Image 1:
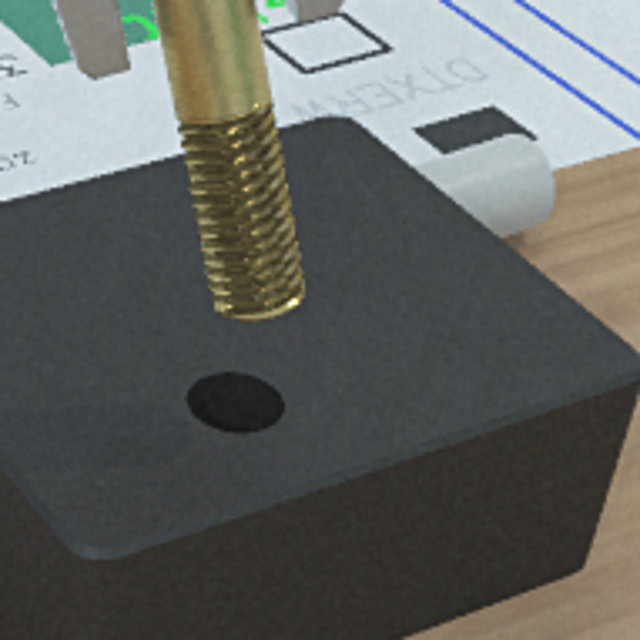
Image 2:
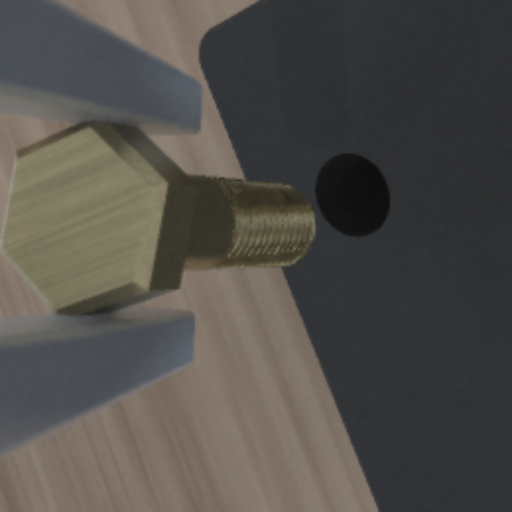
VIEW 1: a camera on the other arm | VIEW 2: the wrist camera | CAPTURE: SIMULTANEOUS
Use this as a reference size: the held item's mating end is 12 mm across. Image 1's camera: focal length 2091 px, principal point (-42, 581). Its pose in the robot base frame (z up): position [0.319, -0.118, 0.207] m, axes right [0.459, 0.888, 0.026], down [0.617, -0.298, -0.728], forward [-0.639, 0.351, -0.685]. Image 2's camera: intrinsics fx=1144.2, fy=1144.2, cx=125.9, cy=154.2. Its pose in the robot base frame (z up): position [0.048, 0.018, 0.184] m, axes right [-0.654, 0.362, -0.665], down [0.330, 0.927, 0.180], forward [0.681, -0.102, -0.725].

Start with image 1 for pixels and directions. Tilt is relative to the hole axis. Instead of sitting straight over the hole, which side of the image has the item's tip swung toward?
Right

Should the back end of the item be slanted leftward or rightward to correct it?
It should be slanted rightward.

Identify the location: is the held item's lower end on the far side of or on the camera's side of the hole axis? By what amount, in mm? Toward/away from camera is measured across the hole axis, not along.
camera's side, 1.2 mm

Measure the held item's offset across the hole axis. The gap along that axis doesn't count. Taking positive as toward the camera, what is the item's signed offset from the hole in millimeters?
+1.2 mm

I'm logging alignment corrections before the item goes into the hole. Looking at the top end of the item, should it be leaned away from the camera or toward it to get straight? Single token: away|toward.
toward

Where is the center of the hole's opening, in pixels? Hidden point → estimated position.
(235, 402)

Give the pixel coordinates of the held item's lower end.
(260, 300)

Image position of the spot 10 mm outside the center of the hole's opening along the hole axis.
(244, 341)

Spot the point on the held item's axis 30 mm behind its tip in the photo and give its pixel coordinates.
(217, 74)

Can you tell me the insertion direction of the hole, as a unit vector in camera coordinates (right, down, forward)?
[-0.03, 0.73, 0.68]

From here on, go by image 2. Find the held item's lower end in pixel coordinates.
(278, 225)

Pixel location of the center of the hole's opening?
(351, 195)

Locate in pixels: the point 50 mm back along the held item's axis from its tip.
(89, 218)

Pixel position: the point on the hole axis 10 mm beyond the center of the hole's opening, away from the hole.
(315, 209)

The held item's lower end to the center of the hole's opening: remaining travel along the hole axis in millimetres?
17.4 mm

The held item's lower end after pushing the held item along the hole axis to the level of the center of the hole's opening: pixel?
(343, 199)

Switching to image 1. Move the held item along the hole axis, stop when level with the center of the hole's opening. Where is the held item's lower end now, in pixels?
(243, 409)
